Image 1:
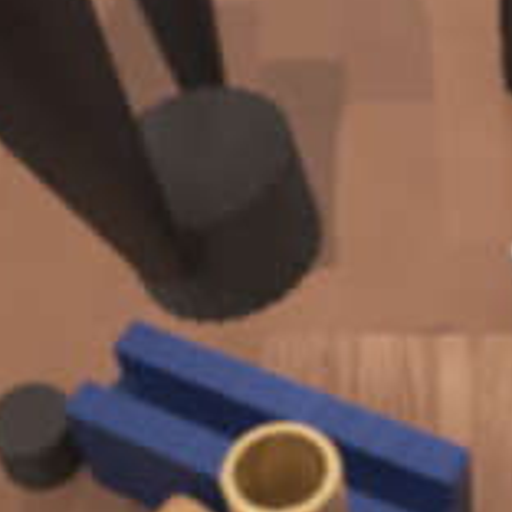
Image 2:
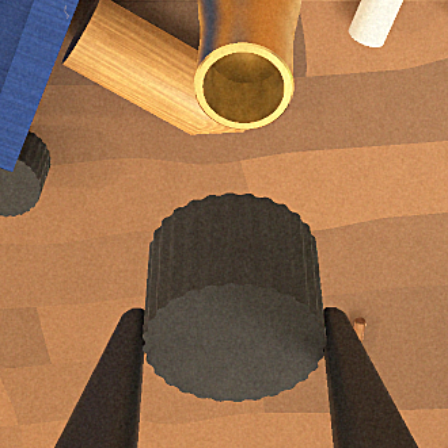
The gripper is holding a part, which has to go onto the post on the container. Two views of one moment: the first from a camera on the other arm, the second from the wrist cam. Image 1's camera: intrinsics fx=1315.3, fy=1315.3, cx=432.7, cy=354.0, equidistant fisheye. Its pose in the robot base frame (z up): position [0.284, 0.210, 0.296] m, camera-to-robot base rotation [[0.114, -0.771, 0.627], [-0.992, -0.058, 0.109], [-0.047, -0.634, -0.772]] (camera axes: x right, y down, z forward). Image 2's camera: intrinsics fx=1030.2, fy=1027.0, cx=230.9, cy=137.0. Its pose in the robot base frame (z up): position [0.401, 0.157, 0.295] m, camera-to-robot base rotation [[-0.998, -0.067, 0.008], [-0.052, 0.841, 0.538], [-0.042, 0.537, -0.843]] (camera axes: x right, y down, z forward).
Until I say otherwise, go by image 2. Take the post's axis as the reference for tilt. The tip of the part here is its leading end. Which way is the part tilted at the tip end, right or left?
Left

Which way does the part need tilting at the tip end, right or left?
Right

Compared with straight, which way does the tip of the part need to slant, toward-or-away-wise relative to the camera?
Away from the camera

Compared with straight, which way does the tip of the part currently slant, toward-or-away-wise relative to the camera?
Toward the camera

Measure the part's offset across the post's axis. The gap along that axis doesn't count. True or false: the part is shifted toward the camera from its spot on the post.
True
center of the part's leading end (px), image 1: (230,248)
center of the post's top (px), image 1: (280,470)
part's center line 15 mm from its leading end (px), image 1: (197,170)
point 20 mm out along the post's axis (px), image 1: (261,396)
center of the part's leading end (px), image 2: (233,254)
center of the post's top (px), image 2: (243,88)
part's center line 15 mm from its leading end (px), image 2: (234,330)
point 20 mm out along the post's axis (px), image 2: (239,143)
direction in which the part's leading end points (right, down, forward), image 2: [-0.01, -0.63, 0.77]
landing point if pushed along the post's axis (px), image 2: (244,85)
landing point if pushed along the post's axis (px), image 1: (283,470)

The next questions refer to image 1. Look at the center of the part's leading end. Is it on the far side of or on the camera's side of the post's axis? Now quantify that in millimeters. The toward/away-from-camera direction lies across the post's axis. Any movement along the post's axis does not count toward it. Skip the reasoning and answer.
0 mm
